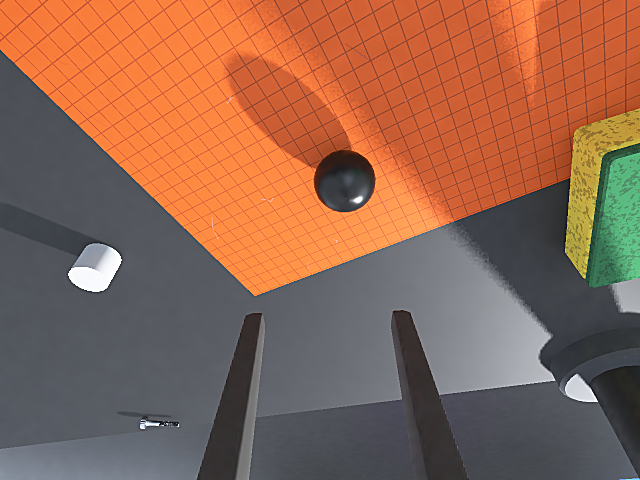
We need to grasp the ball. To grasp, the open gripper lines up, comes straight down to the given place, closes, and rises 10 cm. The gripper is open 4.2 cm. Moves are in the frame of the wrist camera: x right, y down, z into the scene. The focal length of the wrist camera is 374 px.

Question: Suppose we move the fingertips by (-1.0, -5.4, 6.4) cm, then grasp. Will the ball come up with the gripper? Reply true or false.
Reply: false

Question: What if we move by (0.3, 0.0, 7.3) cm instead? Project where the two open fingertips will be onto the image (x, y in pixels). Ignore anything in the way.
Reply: (290, 290) and (371, 288)

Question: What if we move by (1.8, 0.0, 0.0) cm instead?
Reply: (319, 320) and (447, 317)

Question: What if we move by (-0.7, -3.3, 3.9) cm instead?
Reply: (261, 224) and (358, 222)

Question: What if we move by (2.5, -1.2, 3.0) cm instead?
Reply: (335, 276) and (438, 273)

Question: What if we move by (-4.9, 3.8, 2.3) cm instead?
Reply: (147, 404) and (255, 402)

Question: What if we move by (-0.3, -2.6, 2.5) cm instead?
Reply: (266, 241) and (372, 239)

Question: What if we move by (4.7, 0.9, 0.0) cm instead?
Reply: (405, 346) and (533, 344)
